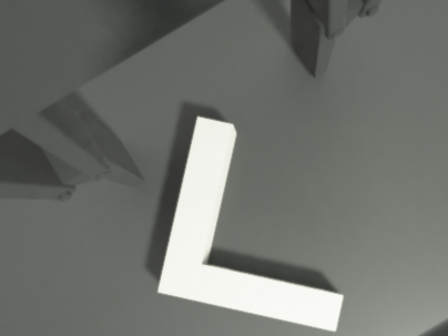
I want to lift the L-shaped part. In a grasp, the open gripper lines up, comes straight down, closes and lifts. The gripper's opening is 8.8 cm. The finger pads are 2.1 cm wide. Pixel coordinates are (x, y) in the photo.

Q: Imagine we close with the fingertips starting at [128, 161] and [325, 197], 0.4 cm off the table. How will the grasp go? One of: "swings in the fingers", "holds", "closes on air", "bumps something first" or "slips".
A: holds
